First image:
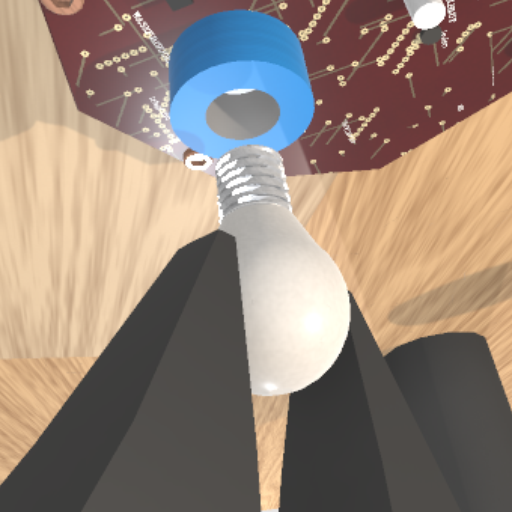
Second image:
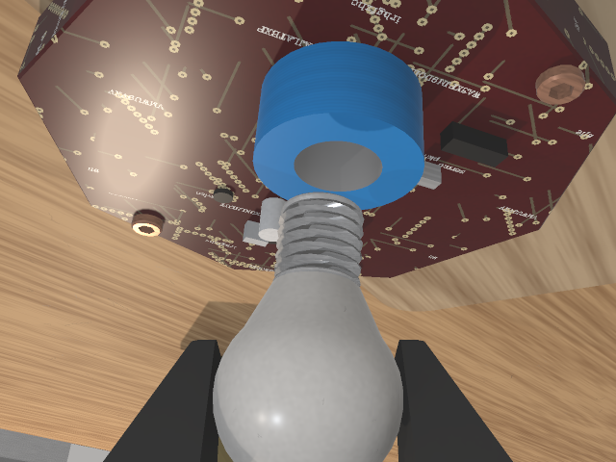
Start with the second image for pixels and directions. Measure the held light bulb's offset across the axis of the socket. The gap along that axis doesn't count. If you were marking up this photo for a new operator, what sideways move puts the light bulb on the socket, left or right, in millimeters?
Right, 2.0 mm
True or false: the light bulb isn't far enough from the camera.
True
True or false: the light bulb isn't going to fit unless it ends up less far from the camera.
False
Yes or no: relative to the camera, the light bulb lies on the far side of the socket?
No
